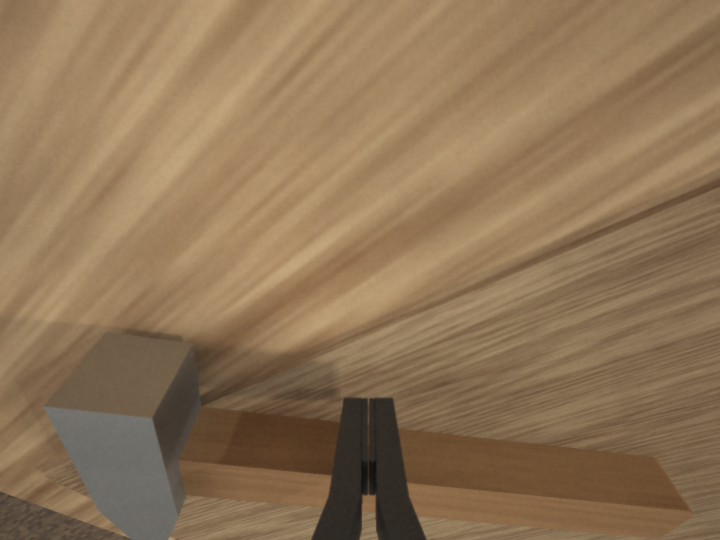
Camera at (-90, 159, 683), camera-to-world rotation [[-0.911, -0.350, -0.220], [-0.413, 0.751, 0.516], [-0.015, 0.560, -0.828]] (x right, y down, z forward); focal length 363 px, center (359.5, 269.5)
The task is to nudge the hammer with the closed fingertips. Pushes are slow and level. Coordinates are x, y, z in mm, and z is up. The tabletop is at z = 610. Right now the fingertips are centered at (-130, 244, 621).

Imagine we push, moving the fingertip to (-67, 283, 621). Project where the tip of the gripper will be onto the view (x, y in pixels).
(126, 432)

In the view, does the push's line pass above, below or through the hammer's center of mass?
Above it

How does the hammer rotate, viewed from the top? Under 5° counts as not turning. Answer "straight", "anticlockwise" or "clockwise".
anticlockwise
